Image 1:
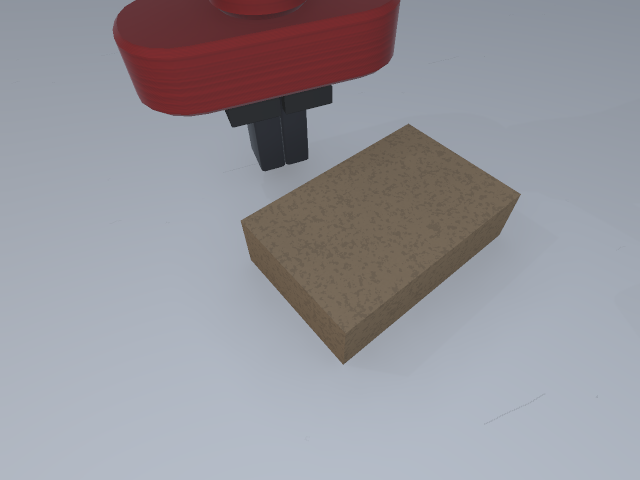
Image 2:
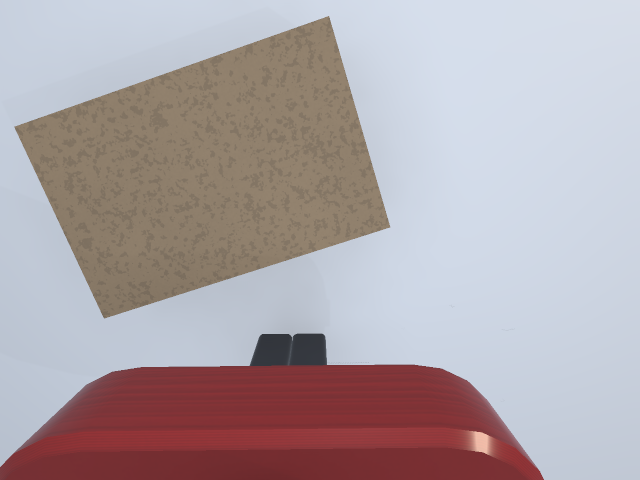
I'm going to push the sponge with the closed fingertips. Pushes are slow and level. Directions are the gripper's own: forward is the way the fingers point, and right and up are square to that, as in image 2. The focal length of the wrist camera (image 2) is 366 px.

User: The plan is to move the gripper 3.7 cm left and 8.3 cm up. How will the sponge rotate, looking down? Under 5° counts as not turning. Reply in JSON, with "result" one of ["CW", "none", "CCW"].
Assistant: {"result": "CW"}
